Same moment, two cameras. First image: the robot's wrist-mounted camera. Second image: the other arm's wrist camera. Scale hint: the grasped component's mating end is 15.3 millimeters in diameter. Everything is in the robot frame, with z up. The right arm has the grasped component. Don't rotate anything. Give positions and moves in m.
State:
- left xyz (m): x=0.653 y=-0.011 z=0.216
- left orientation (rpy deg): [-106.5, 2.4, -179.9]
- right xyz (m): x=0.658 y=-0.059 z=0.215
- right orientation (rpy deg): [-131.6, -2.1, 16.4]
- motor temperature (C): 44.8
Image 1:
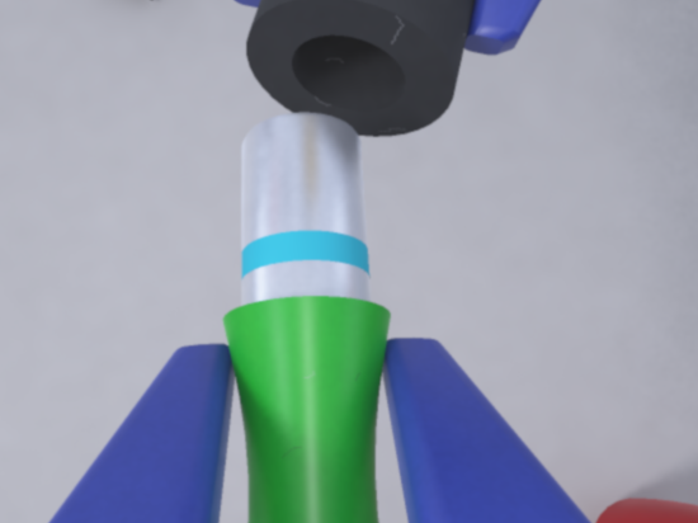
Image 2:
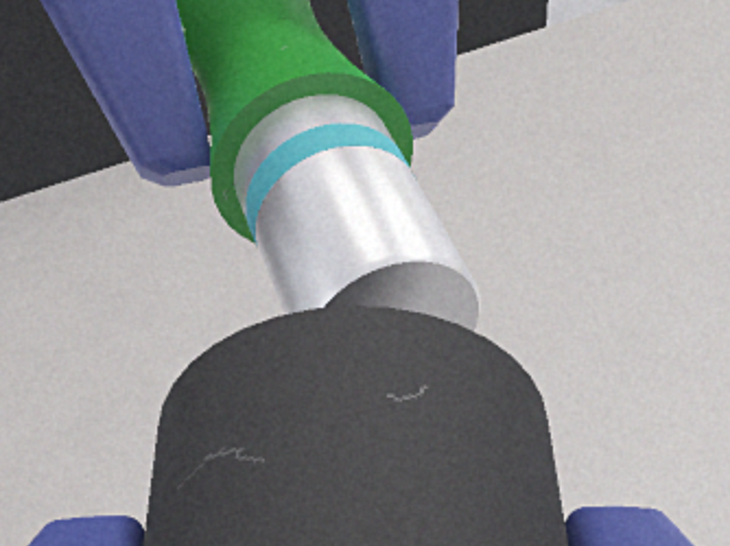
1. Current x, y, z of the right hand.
x=0.658 y=-0.059 z=0.215
